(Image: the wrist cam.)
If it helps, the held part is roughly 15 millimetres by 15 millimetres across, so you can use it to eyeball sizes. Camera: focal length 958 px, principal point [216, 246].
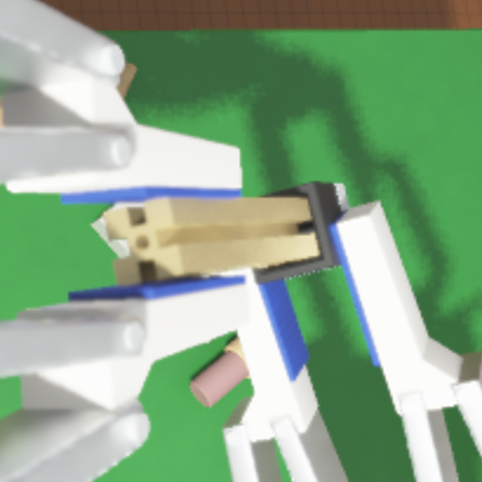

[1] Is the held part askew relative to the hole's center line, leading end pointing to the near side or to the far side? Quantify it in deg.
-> 4° to the near side

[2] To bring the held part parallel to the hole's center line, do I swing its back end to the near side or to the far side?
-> Near side

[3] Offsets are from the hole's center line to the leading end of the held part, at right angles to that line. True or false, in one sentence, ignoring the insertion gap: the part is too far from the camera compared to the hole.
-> False, it is not too far from the camera.

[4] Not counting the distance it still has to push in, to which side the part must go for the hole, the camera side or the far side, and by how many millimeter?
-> To the far side, 1.7 mm.

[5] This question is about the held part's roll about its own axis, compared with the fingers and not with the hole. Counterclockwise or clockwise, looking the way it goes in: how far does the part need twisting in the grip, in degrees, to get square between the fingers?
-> clockwise, 8 degrees

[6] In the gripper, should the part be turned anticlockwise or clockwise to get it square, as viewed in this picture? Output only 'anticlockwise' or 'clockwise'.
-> clockwise

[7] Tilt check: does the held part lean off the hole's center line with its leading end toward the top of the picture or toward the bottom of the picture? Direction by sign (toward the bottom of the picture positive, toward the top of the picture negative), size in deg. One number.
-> 0

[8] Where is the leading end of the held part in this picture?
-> [286, 232]

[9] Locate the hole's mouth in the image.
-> [283, 234]

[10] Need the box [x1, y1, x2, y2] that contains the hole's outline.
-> [248, 196, 320, 271]

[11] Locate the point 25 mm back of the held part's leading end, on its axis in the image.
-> [246, 235]

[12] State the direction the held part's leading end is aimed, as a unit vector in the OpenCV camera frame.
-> [0.45, -0.04, 0.89]

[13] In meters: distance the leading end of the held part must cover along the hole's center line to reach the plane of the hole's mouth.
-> 0.0029 m

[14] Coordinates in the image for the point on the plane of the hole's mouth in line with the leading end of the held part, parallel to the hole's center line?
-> [289, 232]
